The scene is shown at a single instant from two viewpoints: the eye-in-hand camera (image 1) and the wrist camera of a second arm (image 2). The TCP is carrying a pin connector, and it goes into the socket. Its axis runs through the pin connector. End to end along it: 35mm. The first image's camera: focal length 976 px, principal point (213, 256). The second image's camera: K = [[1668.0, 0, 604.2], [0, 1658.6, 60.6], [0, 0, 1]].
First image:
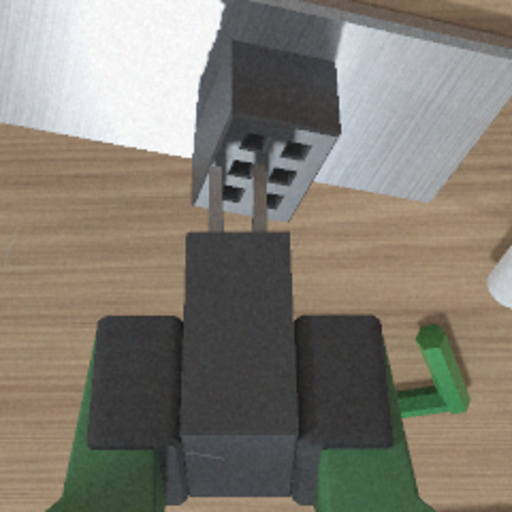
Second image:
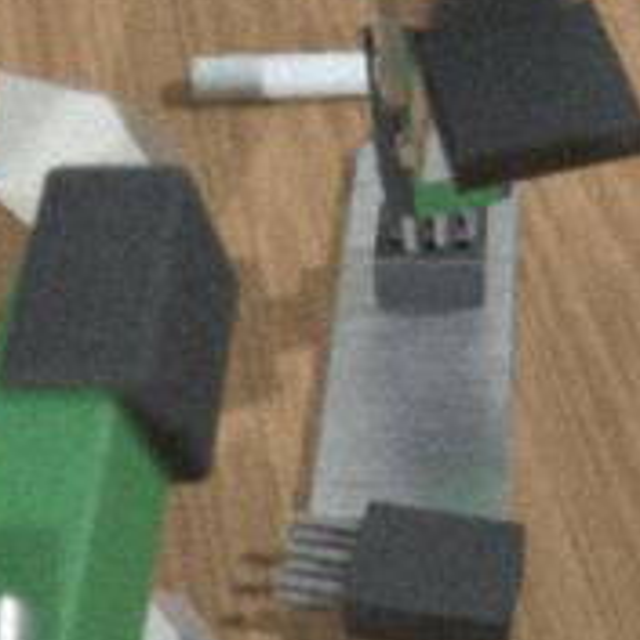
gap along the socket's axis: 3 mm

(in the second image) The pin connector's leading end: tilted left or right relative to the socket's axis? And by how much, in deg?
right, 1°

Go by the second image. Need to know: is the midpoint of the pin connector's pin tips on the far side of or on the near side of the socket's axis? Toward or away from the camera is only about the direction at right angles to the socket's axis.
near side

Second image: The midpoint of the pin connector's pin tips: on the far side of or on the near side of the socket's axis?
near side
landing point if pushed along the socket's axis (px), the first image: (237, 175)
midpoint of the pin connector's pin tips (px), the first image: (237, 197)
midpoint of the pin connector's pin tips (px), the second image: (437, 229)

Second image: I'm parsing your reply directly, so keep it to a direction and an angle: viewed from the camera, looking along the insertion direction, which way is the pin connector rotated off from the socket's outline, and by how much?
counterclockwise 17°

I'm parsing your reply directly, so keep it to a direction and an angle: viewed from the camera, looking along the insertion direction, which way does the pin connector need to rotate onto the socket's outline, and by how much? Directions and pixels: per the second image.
clockwise 17°

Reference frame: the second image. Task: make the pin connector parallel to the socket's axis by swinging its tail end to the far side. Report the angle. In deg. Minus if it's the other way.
0

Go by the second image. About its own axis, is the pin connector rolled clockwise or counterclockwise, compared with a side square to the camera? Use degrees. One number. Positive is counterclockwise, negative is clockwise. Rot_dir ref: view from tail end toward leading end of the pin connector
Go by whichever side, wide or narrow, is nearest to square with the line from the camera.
10
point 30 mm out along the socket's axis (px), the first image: (266, 395)
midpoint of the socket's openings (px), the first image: (262, 173)
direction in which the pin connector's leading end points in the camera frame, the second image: [-0.02, 0.72, 0.69]
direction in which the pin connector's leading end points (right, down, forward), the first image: [0.01, -0.82, 0.58]
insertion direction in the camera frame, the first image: [0.02, -0.83, 0.56]
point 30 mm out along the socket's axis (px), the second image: (426, 105)
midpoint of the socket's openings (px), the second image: (431, 230)
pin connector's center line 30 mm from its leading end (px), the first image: (239, 424)
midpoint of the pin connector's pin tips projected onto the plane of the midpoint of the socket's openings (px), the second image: (437, 243)
